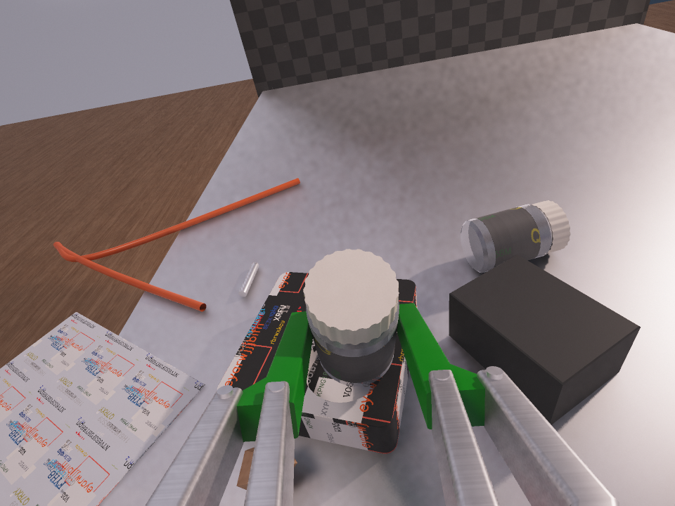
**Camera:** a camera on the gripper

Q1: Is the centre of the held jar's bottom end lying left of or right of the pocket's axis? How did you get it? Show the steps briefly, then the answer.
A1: Leading end at [355, 349], pocket at [343, 364]
Gap along the axis ≈ 11.1 mm
Pushed straight in, it lands at [359, 363]
Its miss has a component of 14.9 px right
Scale that way ≈ 1.96 px/mm
Offset = 14.9 / 1.96 = 7.6 mm
So: right
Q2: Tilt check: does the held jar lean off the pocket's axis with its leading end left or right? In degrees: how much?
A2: left, 3°
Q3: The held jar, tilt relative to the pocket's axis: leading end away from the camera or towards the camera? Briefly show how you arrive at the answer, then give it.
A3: If it were straight, the held jar would be seen about 38° from end-on
It's seen about 22° from end-on
Its rear end leans 38 - 22 = 16° towards the camera, so its leading end points away from the camera
So: away
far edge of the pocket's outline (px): [336, 333]
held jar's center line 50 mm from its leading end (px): [351, 299]
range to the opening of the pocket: 20.4 cm
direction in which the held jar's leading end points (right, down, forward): [0.07, 0.60, 0.80]
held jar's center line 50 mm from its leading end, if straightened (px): [338, 275]
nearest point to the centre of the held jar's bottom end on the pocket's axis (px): [340, 351]
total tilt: 16°
